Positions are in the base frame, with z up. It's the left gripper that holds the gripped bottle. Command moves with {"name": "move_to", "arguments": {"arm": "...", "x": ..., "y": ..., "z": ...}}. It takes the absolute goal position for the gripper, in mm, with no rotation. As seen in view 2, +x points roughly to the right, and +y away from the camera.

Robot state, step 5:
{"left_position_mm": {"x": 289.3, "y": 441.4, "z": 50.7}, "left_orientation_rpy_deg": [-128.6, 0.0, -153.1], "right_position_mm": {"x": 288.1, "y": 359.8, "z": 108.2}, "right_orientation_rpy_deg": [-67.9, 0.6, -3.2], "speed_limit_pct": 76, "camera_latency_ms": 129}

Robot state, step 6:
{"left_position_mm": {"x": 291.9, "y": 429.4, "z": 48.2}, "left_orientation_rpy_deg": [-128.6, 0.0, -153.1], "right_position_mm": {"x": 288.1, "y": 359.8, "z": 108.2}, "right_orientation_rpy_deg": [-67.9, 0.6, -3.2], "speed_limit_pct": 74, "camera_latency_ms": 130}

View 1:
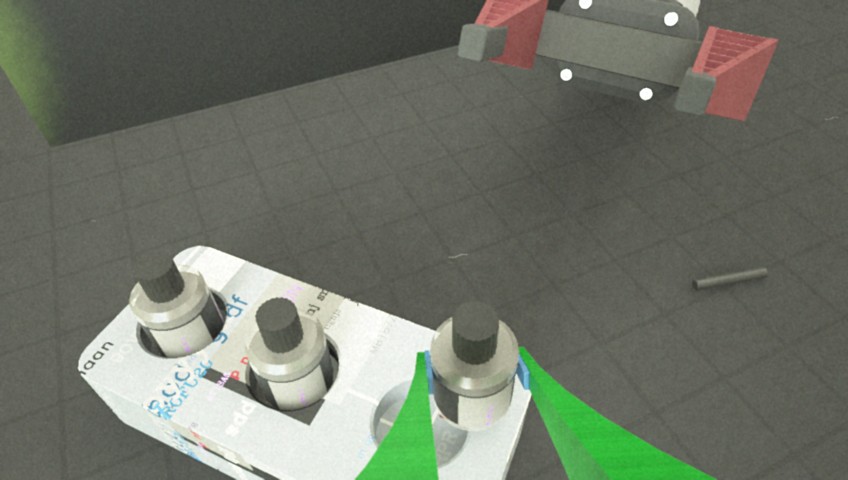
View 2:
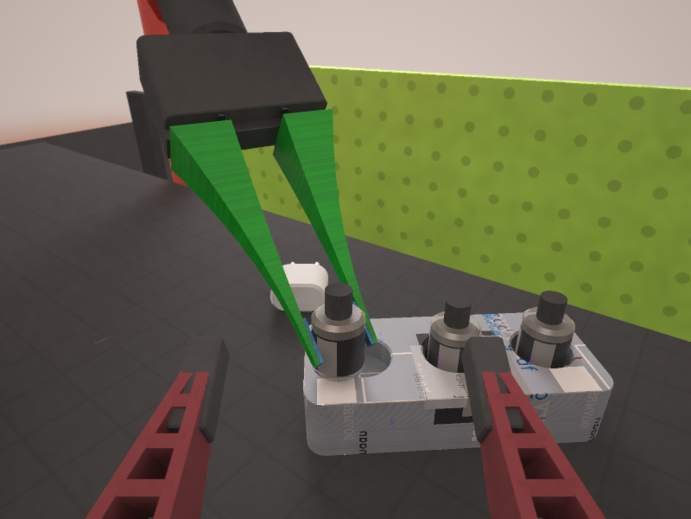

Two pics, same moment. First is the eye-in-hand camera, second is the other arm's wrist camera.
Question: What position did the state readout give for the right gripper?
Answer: {"x": 288.1, "y": 359.8, "z": 108.2}
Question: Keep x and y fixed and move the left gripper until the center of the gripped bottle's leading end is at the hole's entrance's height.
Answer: {"name": "move_to", "arguments": {"arm": "left", "x": 291.9, "y": 429.4, "z": 44.6}}
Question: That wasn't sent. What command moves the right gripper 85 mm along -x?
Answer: {"name": "move_to", "arguments": {"arm": "right", "x": 203.1, "y": 359.8, "z": 108.2}}
